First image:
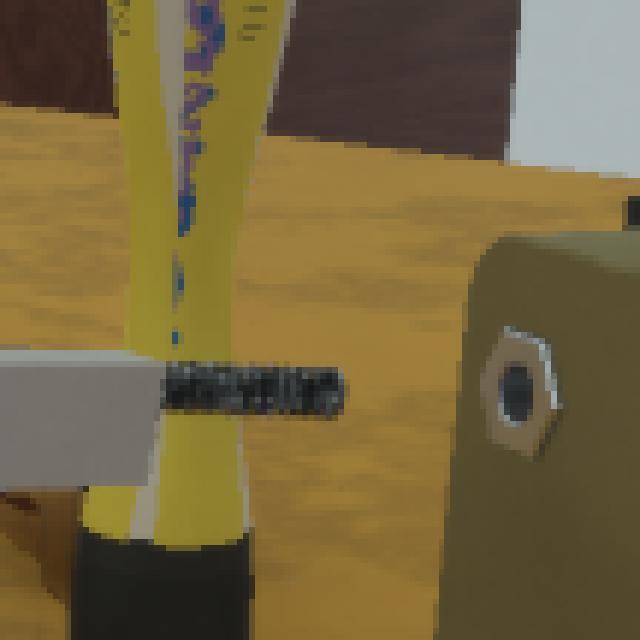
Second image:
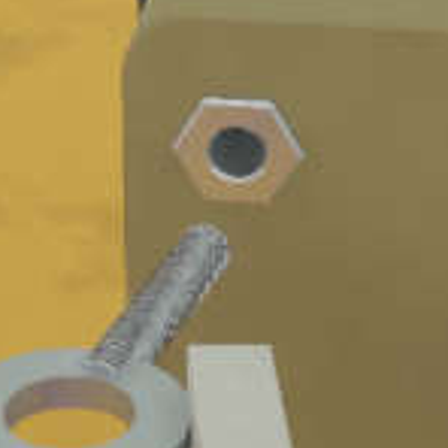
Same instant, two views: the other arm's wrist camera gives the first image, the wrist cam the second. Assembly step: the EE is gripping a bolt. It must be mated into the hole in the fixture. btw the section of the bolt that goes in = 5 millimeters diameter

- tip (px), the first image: (337, 393)
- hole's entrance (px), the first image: (515, 394)
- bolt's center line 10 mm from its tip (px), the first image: (236, 390)
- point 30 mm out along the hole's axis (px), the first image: (246, 412)
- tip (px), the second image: (206, 248)
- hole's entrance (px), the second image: (236, 154)
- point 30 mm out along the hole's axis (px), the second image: (193, 318)
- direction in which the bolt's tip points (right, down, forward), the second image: [0.41, -0.43, 0.81]
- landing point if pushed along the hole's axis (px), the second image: (234, 144)
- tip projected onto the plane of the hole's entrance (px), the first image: (514, 382)
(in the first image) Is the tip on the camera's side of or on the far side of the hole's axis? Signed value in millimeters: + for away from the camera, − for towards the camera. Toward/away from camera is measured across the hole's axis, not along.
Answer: 0
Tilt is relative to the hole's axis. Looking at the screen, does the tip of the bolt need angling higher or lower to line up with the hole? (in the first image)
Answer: Higher
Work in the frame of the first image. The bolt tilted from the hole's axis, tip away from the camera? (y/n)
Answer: no
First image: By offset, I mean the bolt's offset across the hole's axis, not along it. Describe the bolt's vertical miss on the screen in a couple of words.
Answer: Too far up
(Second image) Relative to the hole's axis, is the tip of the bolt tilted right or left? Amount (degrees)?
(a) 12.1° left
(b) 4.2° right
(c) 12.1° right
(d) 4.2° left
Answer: c
